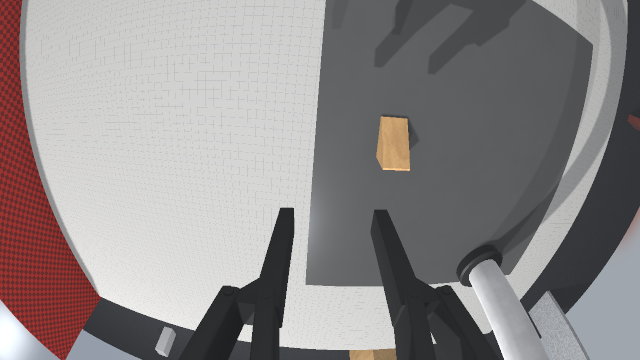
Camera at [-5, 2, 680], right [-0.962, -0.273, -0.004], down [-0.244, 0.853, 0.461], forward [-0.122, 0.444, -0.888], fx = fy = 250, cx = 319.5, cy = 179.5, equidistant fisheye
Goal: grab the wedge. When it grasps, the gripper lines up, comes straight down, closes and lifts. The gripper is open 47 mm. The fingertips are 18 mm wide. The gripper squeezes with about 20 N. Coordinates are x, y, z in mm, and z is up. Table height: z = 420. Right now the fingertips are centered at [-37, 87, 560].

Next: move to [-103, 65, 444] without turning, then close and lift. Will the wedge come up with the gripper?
Yes.
